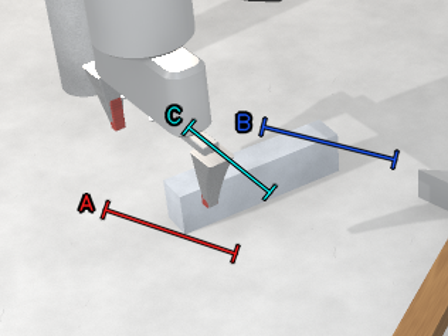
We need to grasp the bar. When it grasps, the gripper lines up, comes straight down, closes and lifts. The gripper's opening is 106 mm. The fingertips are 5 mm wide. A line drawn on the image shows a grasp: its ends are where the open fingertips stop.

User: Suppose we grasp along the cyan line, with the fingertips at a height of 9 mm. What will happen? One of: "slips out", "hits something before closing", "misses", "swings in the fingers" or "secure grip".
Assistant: secure grip
